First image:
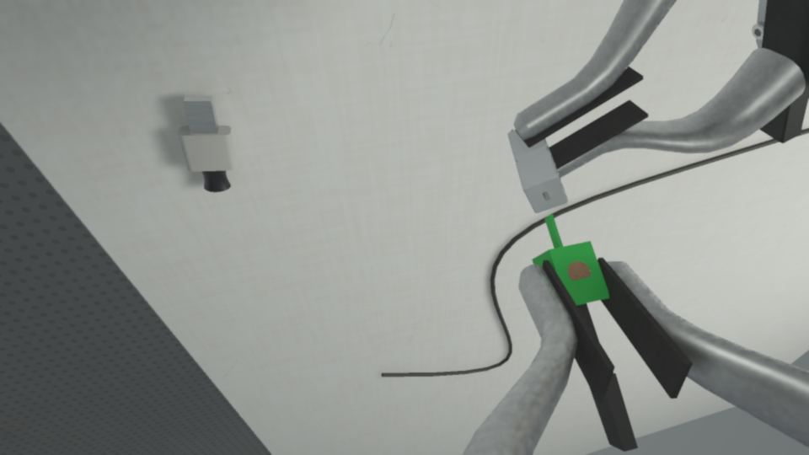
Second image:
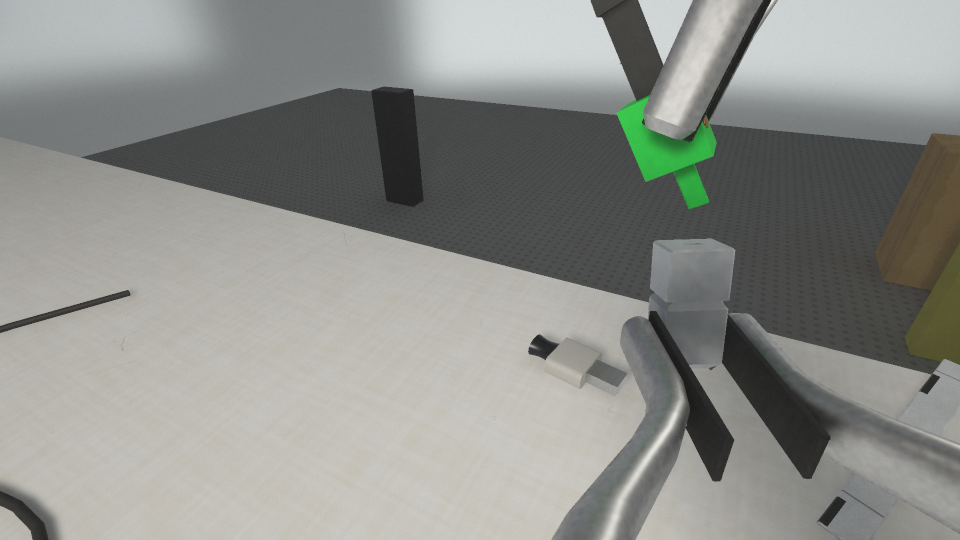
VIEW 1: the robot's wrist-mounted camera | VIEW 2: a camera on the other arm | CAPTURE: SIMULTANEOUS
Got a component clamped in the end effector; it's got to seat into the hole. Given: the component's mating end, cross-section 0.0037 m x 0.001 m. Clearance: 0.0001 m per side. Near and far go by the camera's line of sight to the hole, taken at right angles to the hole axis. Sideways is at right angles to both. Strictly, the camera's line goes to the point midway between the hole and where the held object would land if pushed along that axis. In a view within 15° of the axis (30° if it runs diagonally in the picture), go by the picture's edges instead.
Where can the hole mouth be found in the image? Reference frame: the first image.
[546, 196]

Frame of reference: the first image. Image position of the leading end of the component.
[548, 216]

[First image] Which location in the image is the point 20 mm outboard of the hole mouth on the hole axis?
[567, 261]

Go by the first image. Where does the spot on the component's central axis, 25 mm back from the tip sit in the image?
[581, 319]

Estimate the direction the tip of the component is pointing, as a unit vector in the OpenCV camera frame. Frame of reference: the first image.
[-0.21, -0.94, 0.26]

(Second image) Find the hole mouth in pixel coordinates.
[692, 244]

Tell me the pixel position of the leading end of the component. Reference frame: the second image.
[698, 205]

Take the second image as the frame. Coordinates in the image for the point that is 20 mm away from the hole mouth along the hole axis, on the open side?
[703, 131]

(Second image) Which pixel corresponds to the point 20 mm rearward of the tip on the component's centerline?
[657, 102]

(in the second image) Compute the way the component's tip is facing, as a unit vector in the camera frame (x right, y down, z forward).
[0.46, 0.86, 0.22]

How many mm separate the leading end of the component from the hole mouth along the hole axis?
7 mm

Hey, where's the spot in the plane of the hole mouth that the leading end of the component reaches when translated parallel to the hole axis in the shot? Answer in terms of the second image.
[695, 242]

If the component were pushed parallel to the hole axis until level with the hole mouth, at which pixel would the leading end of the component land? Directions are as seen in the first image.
[542, 195]

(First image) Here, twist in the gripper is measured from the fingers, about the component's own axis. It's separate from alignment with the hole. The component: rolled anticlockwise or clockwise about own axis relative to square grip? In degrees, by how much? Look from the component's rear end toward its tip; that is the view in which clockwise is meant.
2 degrees clockwise

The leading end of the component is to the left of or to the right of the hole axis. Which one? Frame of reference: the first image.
Left

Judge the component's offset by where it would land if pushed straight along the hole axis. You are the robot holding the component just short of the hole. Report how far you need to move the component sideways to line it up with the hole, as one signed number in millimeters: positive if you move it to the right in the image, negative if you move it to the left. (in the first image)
+1 mm

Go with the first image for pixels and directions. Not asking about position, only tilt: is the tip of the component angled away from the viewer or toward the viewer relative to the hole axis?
Toward

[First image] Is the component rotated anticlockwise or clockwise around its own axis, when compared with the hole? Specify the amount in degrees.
30 degrees clockwise

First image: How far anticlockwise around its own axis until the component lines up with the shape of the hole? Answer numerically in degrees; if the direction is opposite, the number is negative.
30

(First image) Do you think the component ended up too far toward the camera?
Yes

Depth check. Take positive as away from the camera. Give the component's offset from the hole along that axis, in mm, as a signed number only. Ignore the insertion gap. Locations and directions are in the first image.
-1

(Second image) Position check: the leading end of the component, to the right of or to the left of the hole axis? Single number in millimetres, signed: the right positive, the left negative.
0

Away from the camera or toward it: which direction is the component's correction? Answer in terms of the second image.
Toward the camera.

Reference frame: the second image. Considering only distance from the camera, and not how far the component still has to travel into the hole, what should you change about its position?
Move it closer to the camera

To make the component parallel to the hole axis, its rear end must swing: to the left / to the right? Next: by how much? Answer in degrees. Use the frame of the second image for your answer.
24 degrees right
